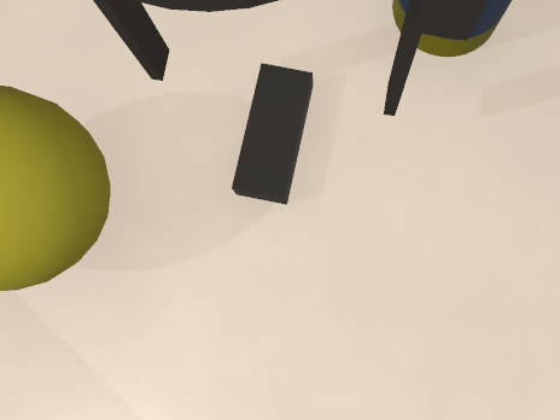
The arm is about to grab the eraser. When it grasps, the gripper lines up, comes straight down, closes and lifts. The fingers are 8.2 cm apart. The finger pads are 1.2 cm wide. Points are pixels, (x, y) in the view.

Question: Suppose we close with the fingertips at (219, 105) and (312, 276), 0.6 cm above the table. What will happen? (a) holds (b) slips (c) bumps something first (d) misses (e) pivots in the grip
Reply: b
